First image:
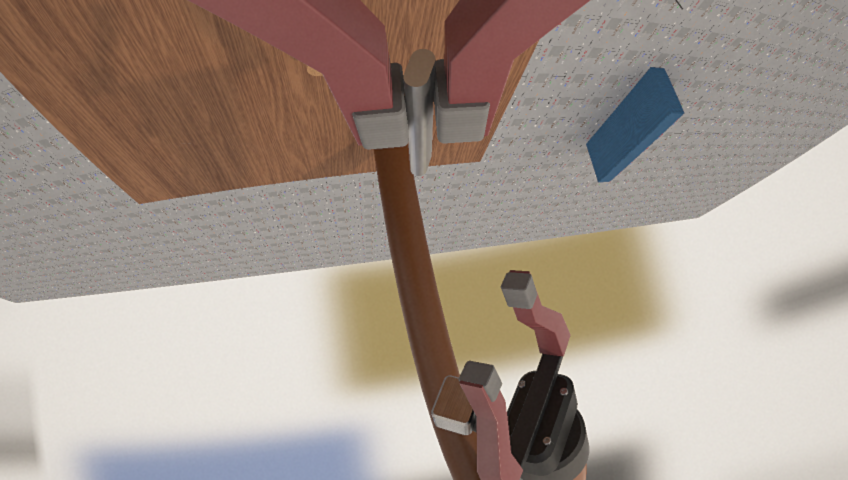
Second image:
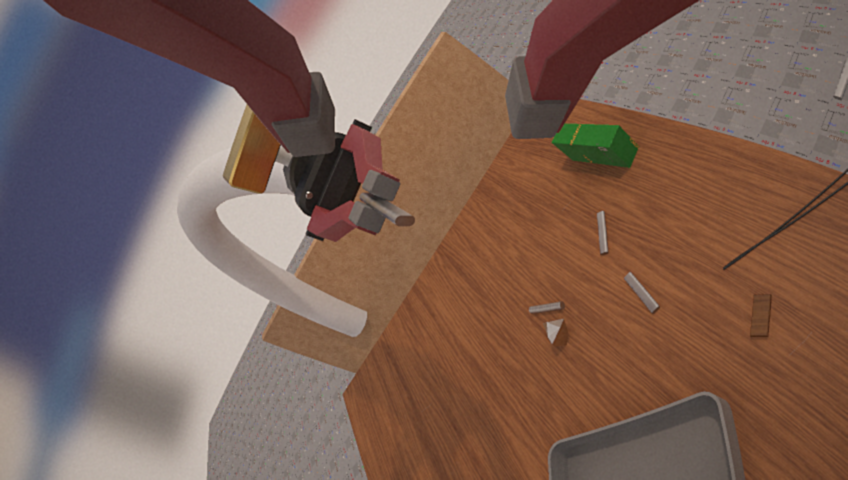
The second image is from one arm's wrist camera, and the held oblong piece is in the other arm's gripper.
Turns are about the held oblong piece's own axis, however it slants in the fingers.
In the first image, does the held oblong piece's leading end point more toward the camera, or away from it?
Away

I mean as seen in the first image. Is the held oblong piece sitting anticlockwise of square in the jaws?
No

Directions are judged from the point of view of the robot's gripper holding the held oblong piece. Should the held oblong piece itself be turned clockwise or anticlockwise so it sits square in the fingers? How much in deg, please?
Anticlockwise, 20.9 degrees

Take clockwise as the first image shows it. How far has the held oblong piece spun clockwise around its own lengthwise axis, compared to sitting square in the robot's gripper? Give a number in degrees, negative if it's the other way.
20.9

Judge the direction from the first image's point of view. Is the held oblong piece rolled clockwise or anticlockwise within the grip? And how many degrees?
Clockwise, 20.9 degrees
